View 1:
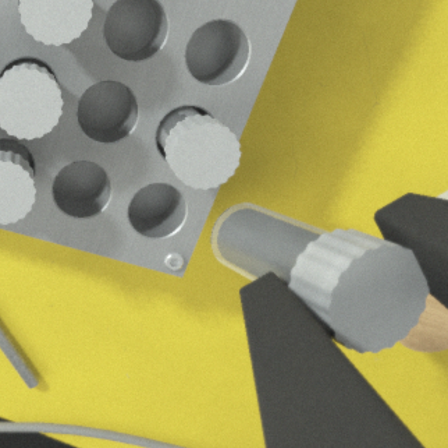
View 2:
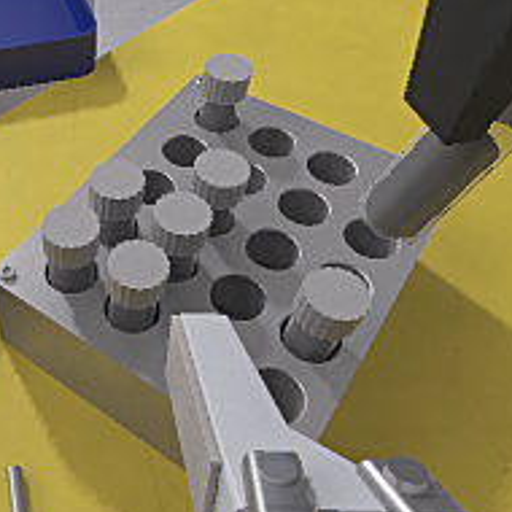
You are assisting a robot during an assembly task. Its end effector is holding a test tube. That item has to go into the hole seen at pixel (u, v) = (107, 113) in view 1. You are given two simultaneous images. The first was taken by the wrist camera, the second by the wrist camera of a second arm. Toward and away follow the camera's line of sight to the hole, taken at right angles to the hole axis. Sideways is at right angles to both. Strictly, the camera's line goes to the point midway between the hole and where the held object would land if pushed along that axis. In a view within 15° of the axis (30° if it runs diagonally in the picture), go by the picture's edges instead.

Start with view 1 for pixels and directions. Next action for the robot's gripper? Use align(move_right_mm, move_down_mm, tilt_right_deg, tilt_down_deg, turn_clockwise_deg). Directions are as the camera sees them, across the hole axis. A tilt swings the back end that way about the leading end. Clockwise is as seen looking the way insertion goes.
align(-24.8, -15.9, -13, 7, 0)
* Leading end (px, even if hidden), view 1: [239, 235]
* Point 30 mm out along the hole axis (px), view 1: [119, 133]
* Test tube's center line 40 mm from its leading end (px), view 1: [350, 286]
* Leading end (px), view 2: [386, 220]
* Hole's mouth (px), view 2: [238, 296]
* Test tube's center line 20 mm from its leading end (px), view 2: [446, 160]
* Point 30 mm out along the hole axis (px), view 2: [258, 244]
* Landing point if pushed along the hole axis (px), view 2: [301, 355]
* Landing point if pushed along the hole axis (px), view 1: [179, 160]
